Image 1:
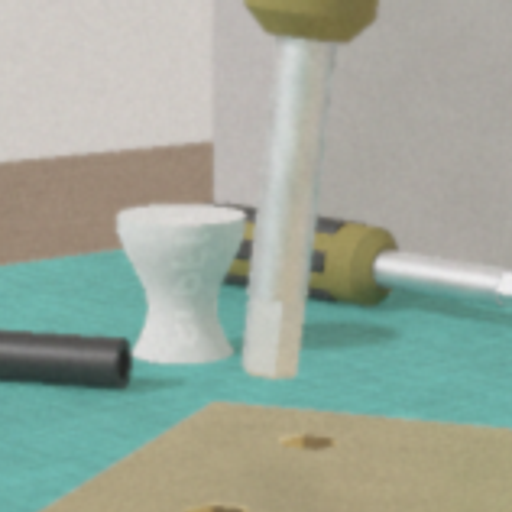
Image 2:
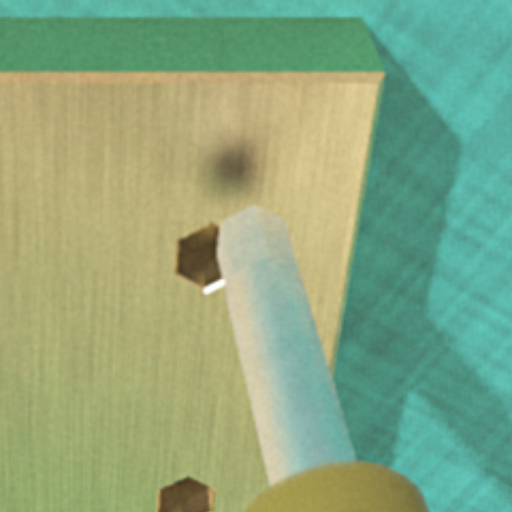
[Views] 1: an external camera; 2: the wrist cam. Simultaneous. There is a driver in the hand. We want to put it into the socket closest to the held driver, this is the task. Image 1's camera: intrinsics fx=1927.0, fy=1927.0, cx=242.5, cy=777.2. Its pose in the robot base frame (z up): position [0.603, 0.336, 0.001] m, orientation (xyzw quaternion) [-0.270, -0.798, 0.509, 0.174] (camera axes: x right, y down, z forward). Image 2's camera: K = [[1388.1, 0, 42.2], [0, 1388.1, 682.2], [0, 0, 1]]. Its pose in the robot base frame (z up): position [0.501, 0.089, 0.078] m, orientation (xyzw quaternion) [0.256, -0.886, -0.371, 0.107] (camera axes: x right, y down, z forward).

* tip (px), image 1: (268, 372)
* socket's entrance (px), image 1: (309, 441)
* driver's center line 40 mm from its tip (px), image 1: (305, 52)
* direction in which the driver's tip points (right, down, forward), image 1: [-0.11, 0.91, 0.40]
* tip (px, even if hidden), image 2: (249, 234)
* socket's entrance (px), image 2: (208, 258)
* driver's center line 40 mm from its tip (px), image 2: (319, 497)
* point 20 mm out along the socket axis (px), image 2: (224, 355)
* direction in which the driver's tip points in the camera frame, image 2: [-0.06, -0.77, 0.63]
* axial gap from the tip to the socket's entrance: 7.8 mm
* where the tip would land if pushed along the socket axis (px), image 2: (242, 199)
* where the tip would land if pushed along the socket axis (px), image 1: (267, 430)
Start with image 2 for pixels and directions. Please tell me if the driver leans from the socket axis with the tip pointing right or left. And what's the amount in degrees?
left, 2°
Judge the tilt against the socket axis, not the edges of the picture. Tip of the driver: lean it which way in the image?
Right
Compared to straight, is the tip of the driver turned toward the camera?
Yes
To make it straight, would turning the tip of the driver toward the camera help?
No
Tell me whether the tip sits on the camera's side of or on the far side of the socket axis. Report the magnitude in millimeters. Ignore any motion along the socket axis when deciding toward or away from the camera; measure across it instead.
camera's side, 5.9 mm
